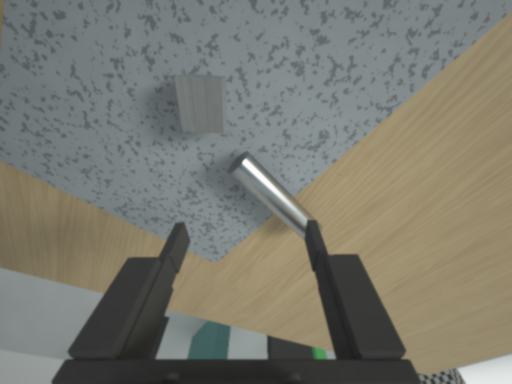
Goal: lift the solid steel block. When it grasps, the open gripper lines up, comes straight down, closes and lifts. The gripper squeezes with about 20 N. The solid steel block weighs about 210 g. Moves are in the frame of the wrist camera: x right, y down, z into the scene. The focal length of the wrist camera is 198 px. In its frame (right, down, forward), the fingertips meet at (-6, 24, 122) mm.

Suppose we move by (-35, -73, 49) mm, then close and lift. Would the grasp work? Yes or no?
No

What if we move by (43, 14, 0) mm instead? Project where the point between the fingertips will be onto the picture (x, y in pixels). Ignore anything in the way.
(315, 252)

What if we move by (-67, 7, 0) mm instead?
(137, 242)

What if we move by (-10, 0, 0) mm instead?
(229, 230)

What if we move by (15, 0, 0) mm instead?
(269, 230)
